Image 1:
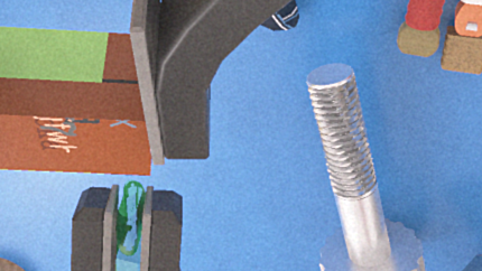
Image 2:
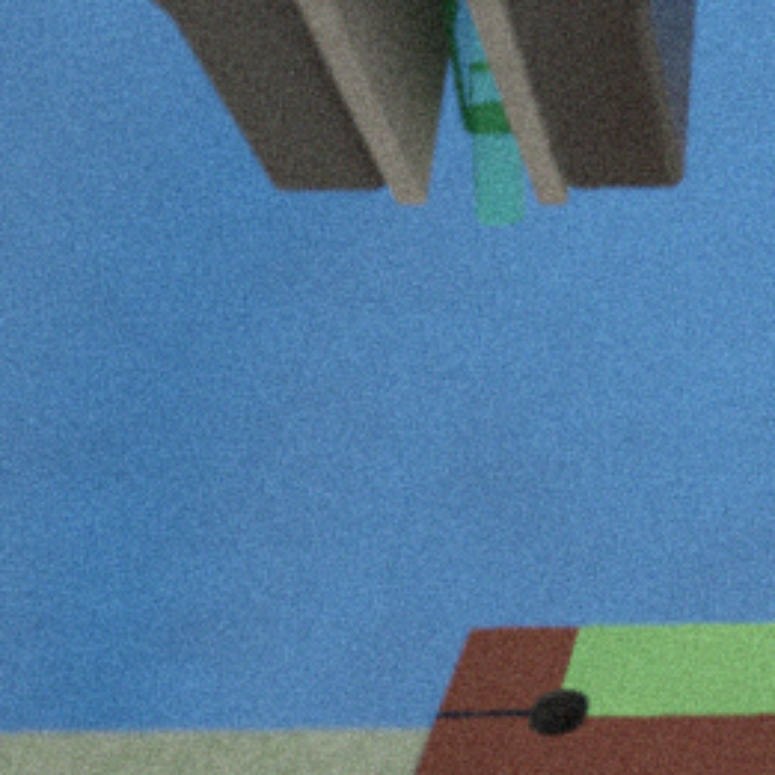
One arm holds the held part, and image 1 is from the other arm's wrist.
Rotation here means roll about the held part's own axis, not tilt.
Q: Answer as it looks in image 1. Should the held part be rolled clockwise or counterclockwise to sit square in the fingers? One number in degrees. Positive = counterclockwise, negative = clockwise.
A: 12
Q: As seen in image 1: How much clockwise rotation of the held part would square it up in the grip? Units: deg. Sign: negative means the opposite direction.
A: -12
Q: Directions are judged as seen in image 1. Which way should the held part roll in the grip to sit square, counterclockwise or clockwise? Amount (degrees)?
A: Counterclockwise, 12°
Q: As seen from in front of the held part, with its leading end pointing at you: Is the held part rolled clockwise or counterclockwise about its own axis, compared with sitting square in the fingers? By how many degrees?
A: Clockwise, 12°
